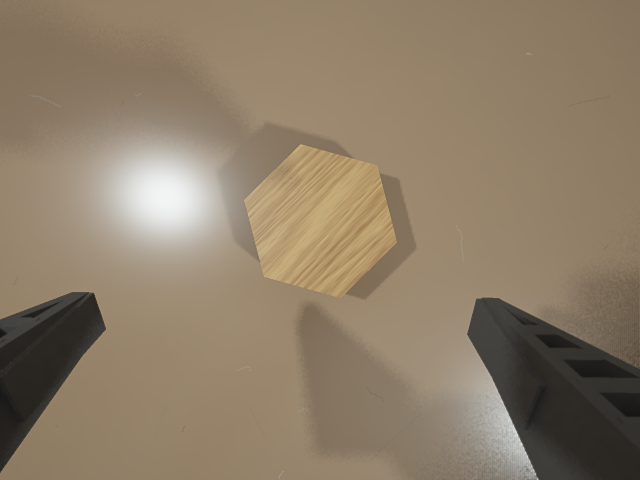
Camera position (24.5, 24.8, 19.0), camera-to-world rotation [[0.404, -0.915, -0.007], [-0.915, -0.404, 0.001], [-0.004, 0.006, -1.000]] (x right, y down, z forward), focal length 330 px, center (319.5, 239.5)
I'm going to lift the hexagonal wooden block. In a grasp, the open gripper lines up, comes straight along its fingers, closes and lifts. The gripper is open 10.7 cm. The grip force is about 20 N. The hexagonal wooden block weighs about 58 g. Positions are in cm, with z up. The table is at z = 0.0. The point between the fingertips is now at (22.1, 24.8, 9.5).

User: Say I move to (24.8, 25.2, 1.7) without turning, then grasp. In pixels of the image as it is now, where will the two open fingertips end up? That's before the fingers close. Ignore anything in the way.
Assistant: (214, 229) and (417, 232)

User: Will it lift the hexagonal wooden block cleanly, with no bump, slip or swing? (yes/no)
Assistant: yes

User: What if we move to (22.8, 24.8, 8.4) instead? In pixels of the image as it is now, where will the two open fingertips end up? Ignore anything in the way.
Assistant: (132, 284) and (463, 289)

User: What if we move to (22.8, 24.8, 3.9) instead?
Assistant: (188, 270) and (421, 273)

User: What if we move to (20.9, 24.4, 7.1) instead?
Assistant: (142, 332) and (438, 336)

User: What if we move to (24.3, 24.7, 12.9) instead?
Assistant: (35, 246) and (608, 253)

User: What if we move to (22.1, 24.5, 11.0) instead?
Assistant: (70, 328) and (508, 335)

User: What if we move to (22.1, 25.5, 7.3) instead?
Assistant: (125, 288) and (425, 293)

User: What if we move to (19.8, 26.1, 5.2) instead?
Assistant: (118, 326) and (373, 330)
